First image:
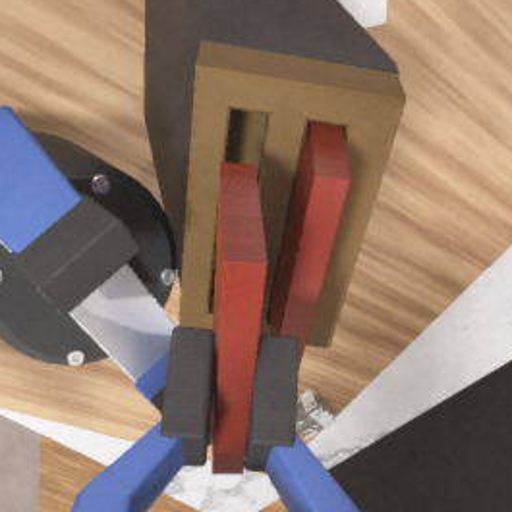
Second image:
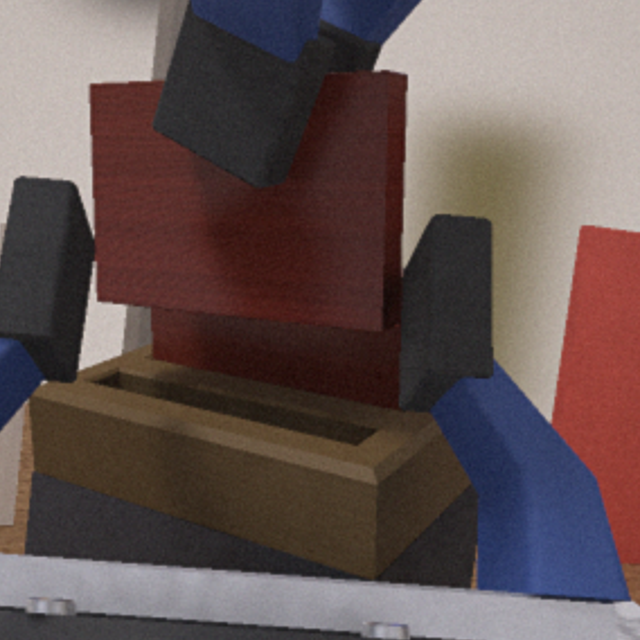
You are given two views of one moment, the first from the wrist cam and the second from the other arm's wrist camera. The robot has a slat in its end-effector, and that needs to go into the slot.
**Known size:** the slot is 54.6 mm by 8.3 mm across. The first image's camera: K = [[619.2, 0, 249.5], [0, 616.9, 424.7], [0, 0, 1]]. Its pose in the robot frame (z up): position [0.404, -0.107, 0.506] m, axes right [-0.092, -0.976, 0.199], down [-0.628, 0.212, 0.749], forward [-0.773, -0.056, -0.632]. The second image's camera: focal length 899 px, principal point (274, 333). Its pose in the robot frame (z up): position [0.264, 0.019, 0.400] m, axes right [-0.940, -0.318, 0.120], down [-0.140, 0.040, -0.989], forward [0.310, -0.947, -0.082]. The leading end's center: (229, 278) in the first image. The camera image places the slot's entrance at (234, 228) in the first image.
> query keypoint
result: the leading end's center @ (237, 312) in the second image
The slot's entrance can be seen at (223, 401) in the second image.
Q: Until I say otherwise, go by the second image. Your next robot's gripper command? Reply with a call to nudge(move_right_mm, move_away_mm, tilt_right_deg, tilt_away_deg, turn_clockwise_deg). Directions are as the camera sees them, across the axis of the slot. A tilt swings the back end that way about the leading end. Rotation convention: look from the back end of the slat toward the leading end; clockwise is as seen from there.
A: nudge(-2.7, 1.9, -1, -5, 3)
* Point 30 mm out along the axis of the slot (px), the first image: (227, 304)
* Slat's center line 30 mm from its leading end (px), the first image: (233, 363)
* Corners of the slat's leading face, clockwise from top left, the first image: (220, 161), (255, 164), (237, 366), (210, 365)
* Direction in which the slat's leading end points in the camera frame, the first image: [-0.05, -0.72, 0.69]
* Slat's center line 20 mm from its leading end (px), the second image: (237, 188)
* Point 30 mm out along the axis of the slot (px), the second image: (219, 224)
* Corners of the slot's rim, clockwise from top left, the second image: (87, 380), (119, 368), (380, 425), (355, 443)
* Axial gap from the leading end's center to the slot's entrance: 16 mm
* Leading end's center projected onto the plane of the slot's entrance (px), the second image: (239, 405)
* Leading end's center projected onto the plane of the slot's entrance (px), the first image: (233, 240)
